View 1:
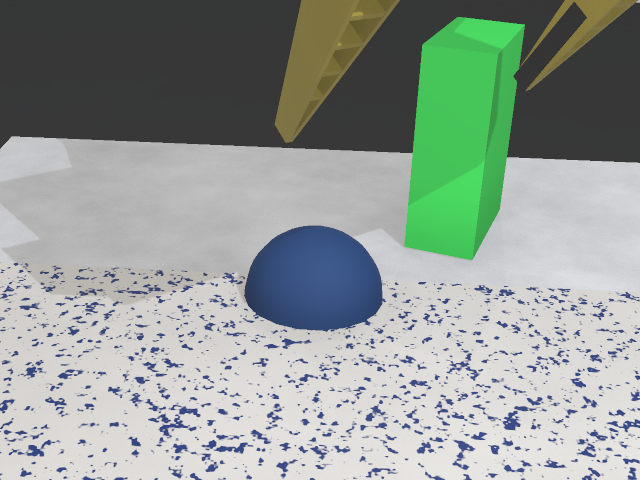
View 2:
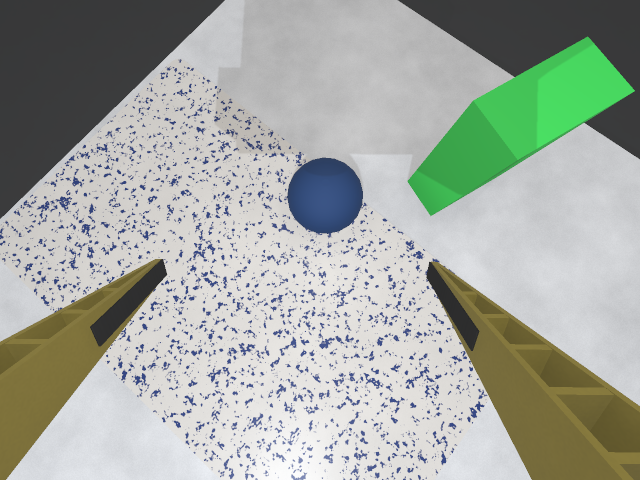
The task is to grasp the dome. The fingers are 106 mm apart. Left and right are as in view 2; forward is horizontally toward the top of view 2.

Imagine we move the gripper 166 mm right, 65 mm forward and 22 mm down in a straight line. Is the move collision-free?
No
